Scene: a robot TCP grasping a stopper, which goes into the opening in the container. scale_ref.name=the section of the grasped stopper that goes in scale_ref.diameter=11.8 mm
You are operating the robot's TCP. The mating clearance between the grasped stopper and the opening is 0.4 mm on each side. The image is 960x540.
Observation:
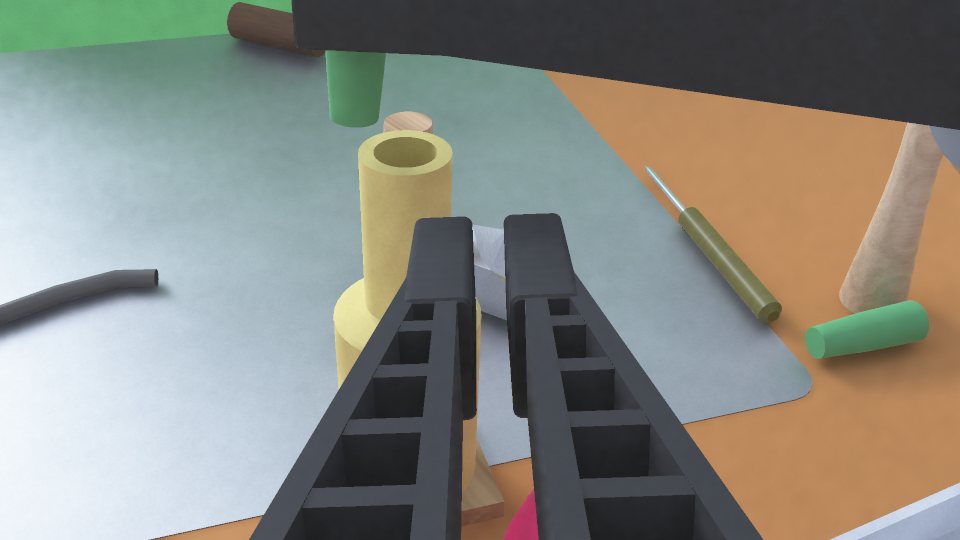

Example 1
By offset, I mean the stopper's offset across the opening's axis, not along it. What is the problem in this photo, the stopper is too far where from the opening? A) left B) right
A
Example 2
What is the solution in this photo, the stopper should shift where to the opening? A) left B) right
B
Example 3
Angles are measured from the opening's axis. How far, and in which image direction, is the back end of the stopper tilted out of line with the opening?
4° to the right
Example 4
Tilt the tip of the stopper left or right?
Right
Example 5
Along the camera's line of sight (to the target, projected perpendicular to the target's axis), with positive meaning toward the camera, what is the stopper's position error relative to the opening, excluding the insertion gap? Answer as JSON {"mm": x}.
{"mm": -1.1}
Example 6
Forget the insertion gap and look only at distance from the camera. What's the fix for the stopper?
Move it toward the camera.
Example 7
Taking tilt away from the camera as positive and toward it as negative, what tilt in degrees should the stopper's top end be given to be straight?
-2°
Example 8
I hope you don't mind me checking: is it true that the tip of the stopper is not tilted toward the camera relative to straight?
No
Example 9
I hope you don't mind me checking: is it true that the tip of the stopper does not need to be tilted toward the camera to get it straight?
Yes
